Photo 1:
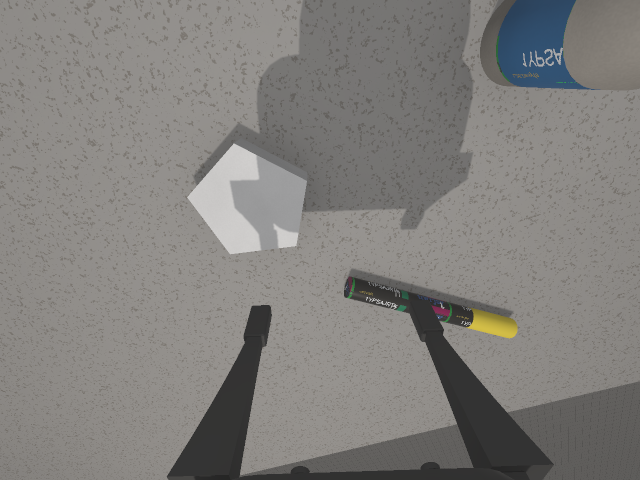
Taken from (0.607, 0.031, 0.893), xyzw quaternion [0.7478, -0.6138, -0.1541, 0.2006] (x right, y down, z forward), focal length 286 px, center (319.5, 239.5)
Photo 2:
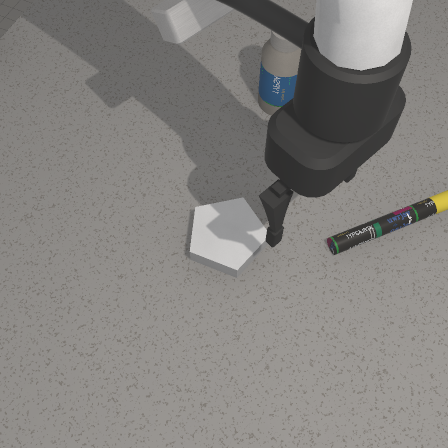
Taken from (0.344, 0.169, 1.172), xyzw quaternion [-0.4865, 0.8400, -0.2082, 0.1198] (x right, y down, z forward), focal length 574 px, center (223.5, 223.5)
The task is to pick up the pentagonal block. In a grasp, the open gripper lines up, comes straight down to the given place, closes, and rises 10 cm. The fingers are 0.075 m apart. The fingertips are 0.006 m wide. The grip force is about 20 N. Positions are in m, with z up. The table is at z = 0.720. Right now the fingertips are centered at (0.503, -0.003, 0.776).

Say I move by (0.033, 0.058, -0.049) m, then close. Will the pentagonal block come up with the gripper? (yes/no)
yes
